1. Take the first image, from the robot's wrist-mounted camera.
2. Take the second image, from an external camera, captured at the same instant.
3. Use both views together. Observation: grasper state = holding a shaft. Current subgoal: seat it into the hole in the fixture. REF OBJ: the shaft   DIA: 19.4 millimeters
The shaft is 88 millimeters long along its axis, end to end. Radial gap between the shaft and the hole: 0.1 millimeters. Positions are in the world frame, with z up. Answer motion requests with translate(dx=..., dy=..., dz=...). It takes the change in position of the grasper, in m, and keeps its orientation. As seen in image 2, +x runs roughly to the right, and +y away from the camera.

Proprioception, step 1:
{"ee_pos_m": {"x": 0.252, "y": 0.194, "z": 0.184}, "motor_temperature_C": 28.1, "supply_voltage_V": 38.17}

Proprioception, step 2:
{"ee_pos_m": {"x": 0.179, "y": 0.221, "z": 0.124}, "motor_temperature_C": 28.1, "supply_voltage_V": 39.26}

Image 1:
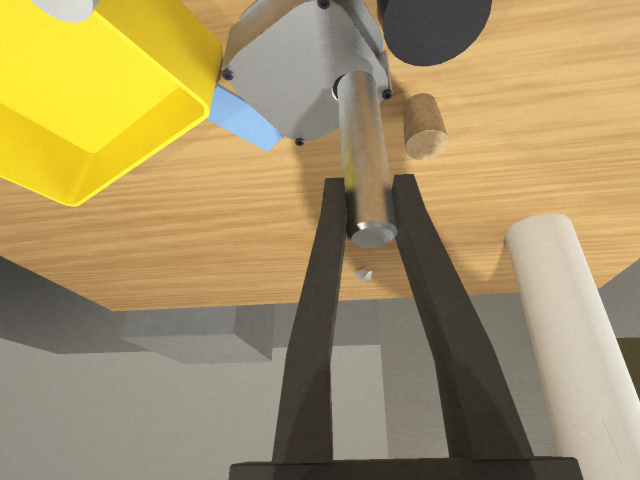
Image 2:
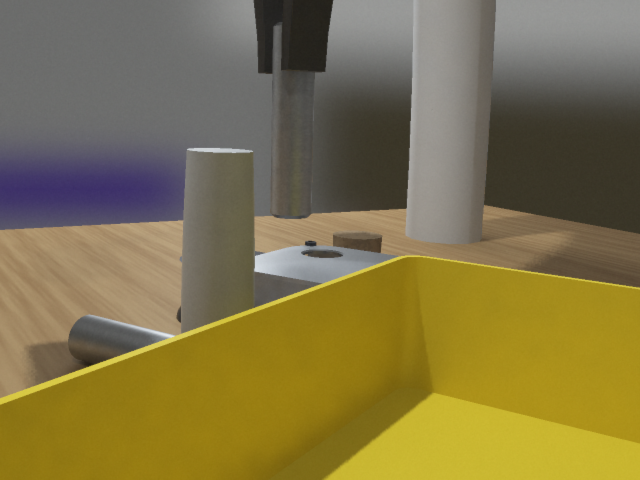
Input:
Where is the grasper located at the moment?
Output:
{"x": 0.179, "y": 0.221, "z": 0.124}
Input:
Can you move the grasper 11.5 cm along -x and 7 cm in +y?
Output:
translate(dx=-0.115, dy=0.070, dz=0.000)
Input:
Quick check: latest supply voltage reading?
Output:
39.26 V
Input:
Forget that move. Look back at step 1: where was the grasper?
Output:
{"x": 0.252, "y": 0.194, "z": 0.184}
